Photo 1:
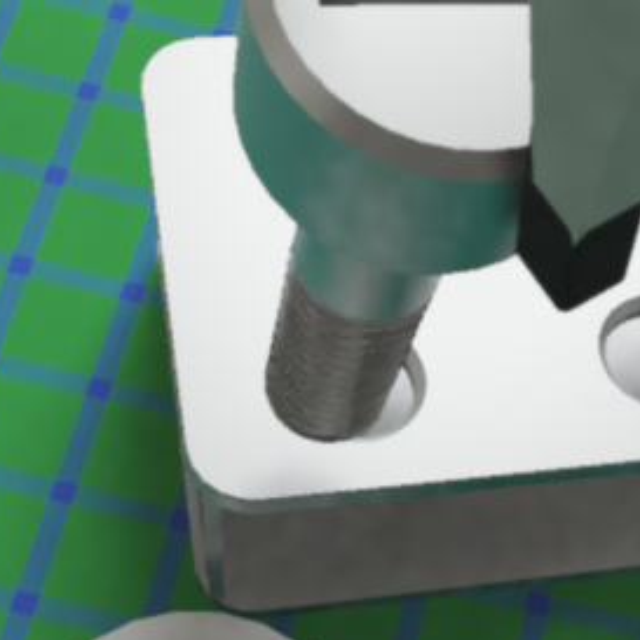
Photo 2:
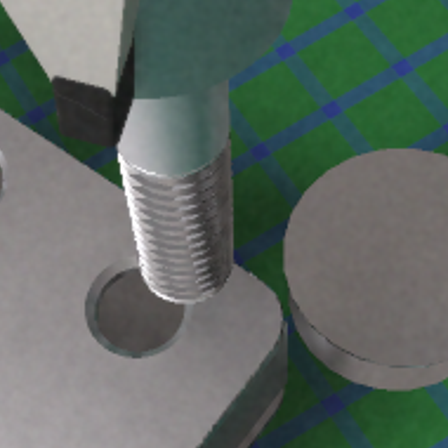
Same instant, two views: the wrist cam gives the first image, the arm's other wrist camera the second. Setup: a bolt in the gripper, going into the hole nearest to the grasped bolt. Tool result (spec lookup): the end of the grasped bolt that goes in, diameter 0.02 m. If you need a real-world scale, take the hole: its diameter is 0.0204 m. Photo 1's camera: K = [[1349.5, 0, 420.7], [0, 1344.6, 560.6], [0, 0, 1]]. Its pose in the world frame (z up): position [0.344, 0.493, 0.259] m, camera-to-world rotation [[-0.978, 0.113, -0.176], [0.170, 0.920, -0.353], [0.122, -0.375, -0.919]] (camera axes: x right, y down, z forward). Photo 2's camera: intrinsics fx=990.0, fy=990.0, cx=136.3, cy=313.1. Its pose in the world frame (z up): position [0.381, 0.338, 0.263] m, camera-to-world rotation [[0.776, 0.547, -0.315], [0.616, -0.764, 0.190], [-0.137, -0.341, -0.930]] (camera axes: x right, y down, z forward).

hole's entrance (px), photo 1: (356, 379)
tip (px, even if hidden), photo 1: (324, 387)
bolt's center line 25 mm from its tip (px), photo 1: (347, 318)
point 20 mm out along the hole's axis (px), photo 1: (366, 315)
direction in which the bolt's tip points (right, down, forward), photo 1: [-0.19, 0.26, 0.95]
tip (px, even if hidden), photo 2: (186, 264)
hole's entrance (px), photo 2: (138, 305)
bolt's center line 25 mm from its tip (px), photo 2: (178, 195)
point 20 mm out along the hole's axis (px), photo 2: (125, 271)
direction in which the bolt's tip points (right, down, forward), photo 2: [0.10, 0.46, 0.88]
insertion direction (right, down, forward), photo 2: [0.14, 0.34, 0.93]
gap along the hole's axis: 16 mm
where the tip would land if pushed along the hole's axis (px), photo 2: (192, 291)
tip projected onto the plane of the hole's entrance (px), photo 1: (319, 434)

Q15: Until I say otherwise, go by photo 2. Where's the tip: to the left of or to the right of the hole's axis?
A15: right

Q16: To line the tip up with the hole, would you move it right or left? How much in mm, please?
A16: left, 12 mm

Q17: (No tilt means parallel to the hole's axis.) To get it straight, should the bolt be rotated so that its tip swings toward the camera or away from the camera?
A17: Away from the camera

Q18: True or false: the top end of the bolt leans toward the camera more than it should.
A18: False

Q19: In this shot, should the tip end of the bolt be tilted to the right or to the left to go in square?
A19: It should be tilted to the right.

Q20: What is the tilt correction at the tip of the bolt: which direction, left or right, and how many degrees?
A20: Right, 4.1°

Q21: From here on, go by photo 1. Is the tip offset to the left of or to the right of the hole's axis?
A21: left

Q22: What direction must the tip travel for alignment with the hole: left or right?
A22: right
